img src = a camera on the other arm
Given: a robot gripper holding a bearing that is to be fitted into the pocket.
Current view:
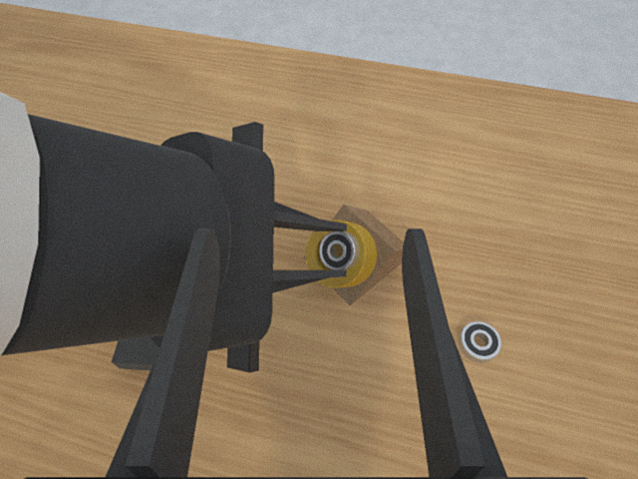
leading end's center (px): (342, 250)
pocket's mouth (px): (333, 253)
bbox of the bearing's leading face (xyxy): [325, 231, 359, 270]
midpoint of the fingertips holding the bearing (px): (338, 250)
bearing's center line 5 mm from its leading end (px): (337, 250)
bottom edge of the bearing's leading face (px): (341, 270)
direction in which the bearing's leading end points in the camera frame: [0.50, 0.02, 0.86]
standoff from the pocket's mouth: 0.5 mm
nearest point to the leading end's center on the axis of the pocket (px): (333, 253)
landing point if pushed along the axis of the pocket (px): (342, 250)
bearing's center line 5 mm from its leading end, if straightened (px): (337, 250)

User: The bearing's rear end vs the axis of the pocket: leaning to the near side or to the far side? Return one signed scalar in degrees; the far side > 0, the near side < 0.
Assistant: 0

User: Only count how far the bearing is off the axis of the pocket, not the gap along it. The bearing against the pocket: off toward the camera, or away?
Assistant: toward the camera

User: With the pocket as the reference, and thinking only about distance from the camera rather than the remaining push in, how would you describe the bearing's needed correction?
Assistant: Further from the camera

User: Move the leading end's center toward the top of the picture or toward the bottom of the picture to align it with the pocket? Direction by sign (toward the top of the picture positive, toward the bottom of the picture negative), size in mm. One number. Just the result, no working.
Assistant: -1.8

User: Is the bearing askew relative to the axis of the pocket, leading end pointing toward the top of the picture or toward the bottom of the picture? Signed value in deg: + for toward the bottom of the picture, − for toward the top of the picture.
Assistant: -2
